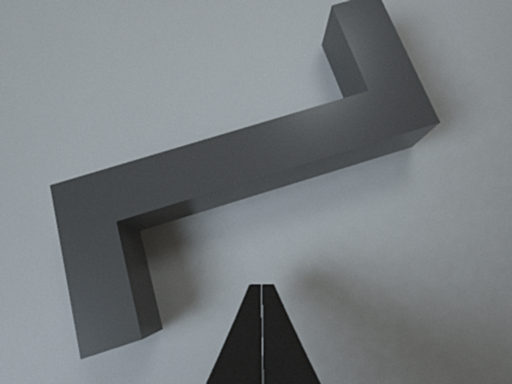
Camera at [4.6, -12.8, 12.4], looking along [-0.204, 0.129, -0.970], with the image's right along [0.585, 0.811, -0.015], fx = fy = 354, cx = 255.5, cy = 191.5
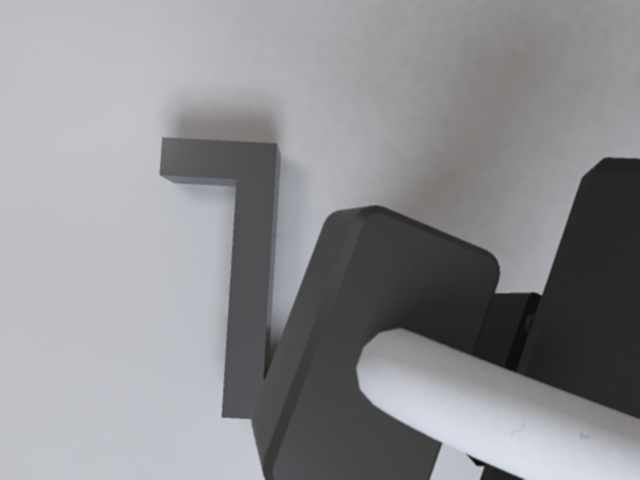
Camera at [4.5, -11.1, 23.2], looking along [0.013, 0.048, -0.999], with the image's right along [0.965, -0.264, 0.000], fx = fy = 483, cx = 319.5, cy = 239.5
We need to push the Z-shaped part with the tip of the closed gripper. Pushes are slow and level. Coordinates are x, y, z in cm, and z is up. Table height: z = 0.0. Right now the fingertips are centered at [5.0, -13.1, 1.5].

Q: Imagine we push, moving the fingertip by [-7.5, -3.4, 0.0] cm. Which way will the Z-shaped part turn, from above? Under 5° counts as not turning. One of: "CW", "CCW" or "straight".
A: CW

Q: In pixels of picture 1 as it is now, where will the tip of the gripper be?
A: [41, 165]

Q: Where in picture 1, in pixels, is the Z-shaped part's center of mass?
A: [248, 164]

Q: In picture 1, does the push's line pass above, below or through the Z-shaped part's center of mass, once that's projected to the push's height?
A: Below it
